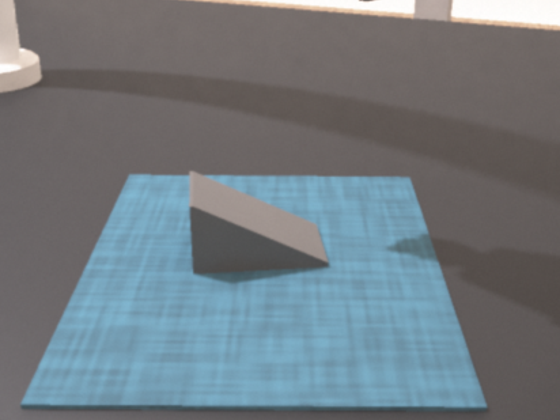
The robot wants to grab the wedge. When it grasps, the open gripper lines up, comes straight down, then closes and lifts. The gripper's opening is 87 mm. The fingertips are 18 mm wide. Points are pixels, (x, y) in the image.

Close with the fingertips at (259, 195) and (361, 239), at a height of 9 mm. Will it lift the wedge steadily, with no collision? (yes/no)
no
